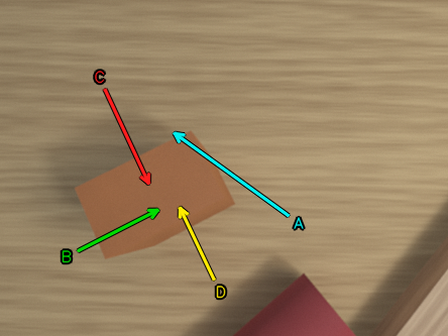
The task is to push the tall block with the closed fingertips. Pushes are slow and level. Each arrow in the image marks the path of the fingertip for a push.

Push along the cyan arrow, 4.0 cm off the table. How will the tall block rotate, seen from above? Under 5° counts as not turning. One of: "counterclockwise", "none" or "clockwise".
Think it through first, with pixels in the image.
The push goes from (288, 215) to (174, 133).
In the image, it goes mostly left.
The center of mass is at (169, 197). Projected to the push's height, it's at (165, 196).
The push's line passes above the center of mass.
Pushing left, above the center of mass, turns it counterclockwise.
Answer: counterclockwise
